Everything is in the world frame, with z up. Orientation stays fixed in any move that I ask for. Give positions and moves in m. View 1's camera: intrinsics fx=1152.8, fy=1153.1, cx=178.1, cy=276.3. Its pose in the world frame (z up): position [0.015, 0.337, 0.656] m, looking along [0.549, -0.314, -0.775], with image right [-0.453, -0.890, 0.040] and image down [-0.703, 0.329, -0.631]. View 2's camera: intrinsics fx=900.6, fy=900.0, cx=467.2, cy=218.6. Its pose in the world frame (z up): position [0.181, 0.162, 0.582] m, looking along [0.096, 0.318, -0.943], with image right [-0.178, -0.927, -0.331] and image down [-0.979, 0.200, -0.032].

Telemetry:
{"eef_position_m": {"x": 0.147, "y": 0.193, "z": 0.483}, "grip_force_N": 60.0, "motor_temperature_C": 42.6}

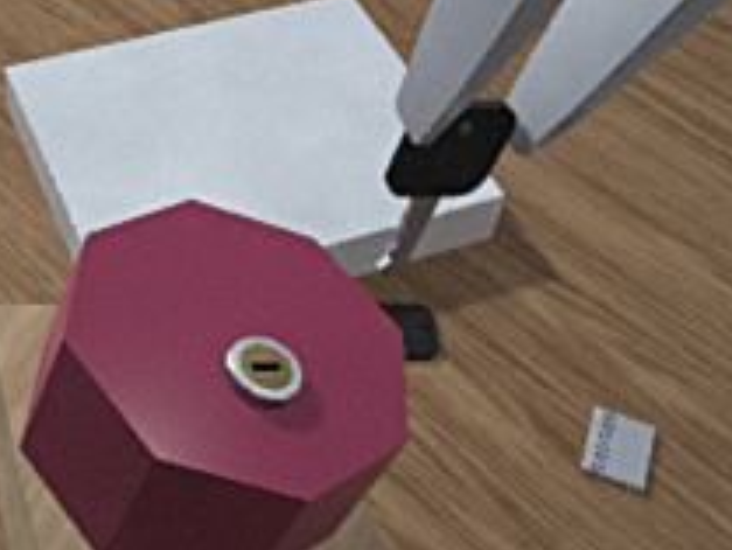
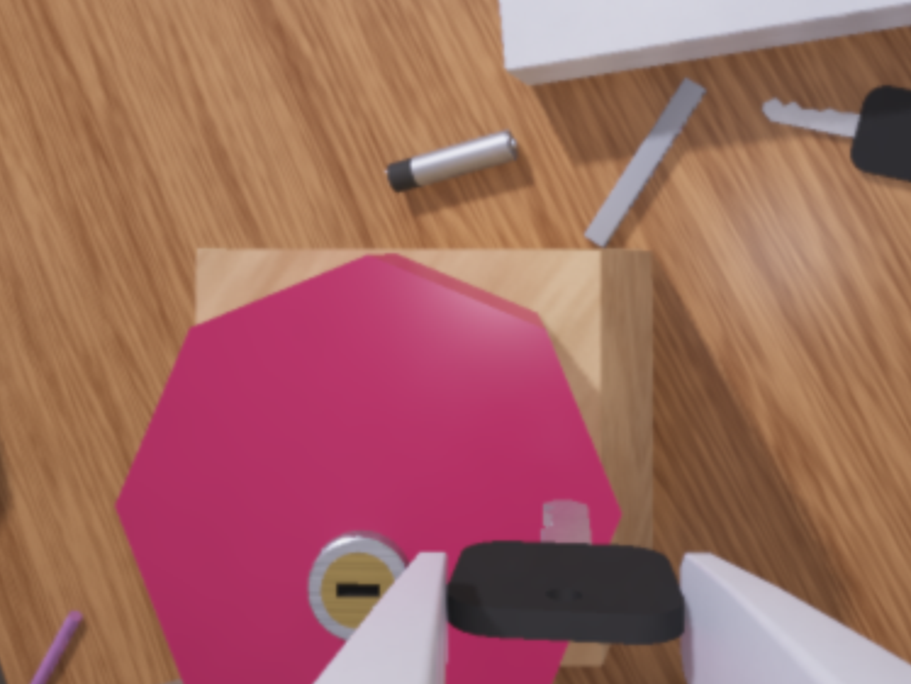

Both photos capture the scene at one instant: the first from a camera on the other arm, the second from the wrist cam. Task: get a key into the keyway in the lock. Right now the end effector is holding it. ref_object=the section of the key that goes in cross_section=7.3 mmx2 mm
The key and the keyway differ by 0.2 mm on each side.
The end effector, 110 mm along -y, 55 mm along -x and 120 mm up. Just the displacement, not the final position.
{"x": -0.055, "y": -0.110, "z": 0.120}
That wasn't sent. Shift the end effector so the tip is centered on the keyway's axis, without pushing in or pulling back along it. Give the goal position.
{"x": 0.135, "y": 0.229, "z": 0.493}
